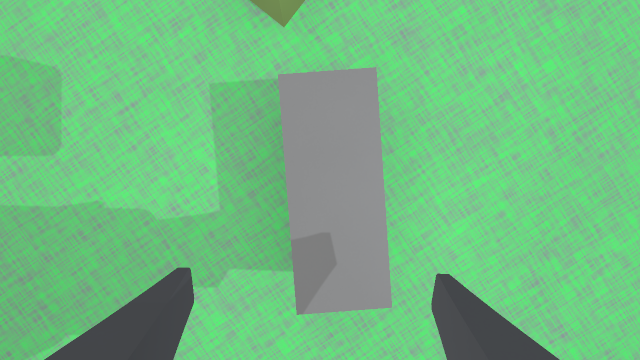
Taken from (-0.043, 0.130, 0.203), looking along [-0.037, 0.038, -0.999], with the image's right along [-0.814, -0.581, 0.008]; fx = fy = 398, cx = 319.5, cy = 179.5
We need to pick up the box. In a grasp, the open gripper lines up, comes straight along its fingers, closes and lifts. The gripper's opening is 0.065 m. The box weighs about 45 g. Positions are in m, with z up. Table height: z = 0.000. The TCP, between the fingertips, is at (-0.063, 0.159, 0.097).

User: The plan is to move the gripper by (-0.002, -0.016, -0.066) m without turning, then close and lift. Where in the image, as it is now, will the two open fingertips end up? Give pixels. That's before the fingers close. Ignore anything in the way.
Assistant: (264, 209) and (414, 213)

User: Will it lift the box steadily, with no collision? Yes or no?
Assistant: Yes
